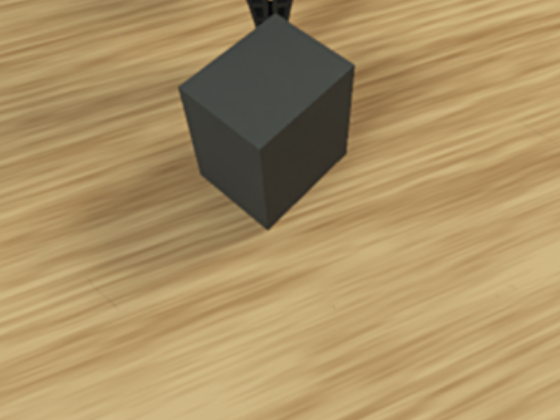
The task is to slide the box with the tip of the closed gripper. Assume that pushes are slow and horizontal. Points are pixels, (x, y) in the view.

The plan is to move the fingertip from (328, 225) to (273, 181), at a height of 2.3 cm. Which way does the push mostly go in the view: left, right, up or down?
left

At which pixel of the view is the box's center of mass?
(271, 124)

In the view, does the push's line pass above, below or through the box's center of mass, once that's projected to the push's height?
Below it

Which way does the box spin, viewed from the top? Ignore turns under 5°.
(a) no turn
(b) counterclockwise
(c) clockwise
c
